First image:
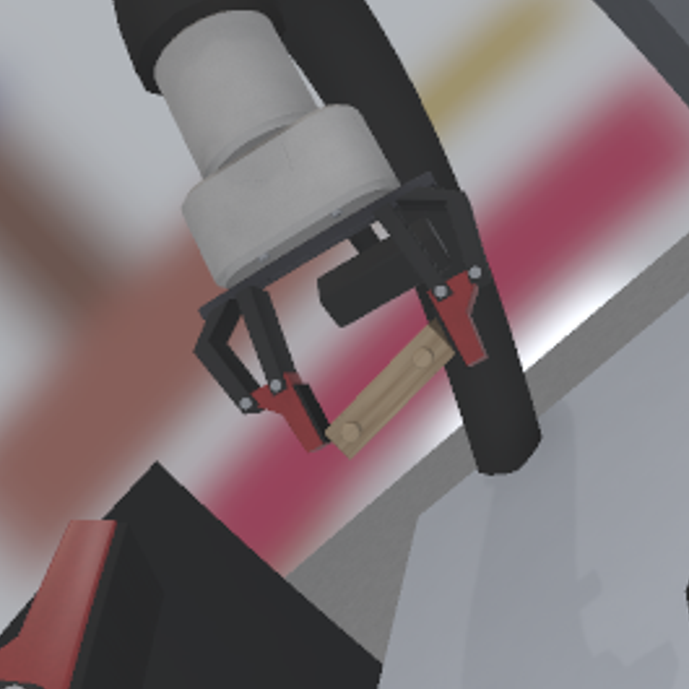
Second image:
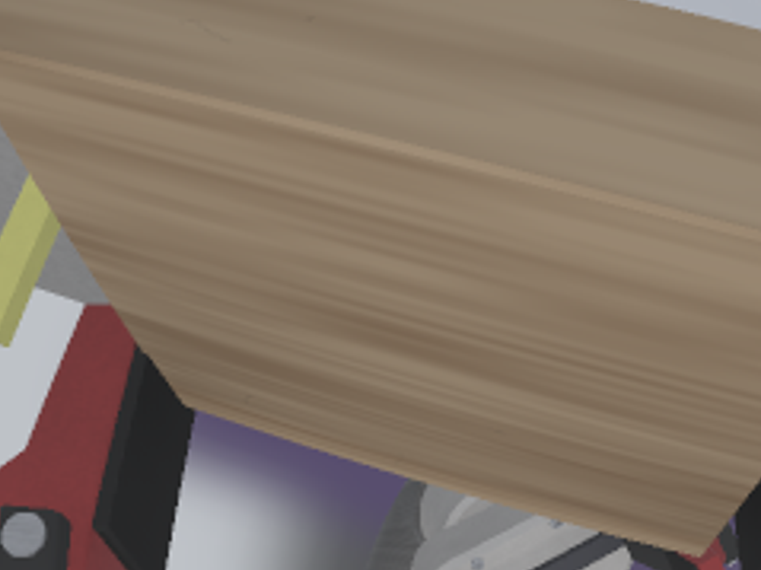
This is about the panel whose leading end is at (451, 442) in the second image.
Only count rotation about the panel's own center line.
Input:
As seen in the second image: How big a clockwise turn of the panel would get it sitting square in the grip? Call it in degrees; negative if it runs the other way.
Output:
-16.6

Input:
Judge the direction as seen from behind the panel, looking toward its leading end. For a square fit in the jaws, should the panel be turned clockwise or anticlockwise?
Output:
anticlockwise

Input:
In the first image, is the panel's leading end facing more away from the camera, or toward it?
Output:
toward
